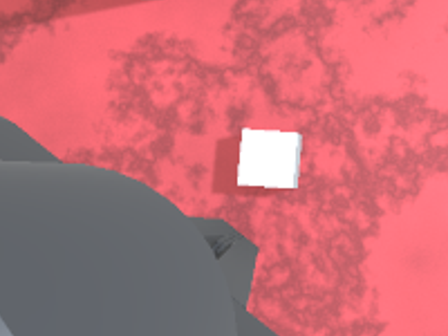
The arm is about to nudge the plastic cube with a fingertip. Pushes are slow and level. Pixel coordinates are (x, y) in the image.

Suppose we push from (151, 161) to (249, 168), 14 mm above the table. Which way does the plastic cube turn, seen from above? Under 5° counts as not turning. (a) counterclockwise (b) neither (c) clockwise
a
